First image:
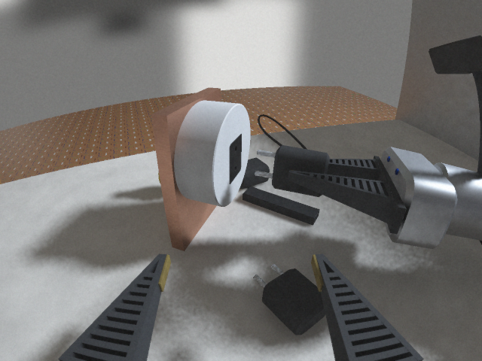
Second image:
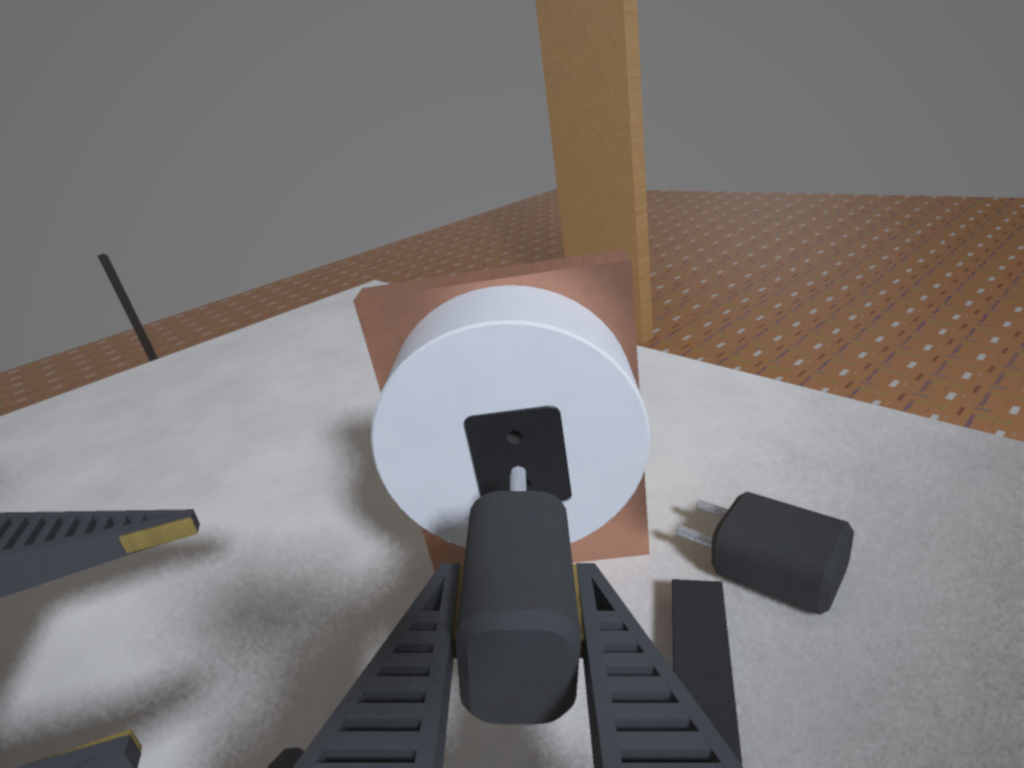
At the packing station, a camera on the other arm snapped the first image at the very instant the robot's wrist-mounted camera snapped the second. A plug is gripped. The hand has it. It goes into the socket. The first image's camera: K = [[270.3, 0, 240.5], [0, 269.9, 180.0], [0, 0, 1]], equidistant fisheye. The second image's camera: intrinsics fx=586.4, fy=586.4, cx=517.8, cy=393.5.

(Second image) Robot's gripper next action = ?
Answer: Twist the plug 8.7 deg counterclockwise, as seen from its rear end. Then slide it straight in.
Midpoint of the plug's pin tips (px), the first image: (256, 162)
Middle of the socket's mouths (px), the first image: (235, 158)
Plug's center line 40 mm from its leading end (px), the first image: (301, 171)
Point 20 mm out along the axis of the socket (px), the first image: (257, 162)
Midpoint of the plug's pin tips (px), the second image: (518, 497)
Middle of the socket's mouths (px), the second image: (519, 461)
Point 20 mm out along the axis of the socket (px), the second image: (519, 499)
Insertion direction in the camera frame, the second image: [0.00, -0.48, 0.88]
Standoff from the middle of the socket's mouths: 19 mm
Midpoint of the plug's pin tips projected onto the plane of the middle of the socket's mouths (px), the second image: (518, 460)
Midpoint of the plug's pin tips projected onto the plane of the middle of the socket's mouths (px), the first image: (235, 159)
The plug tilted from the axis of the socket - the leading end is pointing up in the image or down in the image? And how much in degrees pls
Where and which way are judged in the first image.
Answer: 0.0 deg
